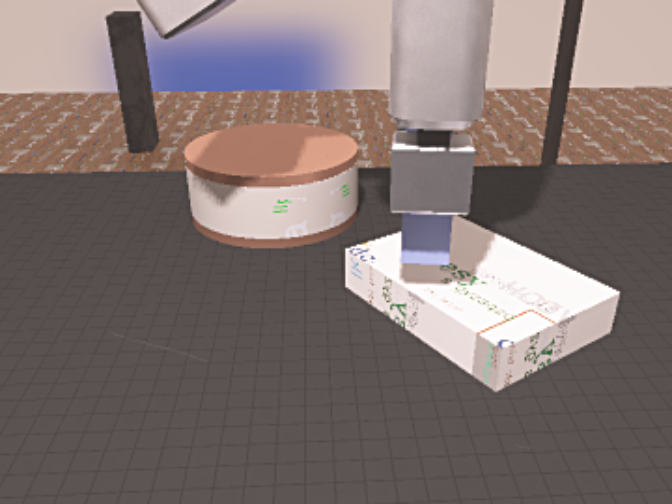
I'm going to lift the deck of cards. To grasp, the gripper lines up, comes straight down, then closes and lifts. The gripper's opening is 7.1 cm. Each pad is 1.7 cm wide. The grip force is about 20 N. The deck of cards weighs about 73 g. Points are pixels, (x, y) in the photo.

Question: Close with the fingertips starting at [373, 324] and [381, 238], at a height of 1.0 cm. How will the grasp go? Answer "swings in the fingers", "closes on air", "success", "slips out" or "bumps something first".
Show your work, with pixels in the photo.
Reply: Way in: clear.
The fingers overlap it by 0.8 cm from their tips.
They meet a corner or a slope.
That's too steep for friction to hold.
Answer: slips out
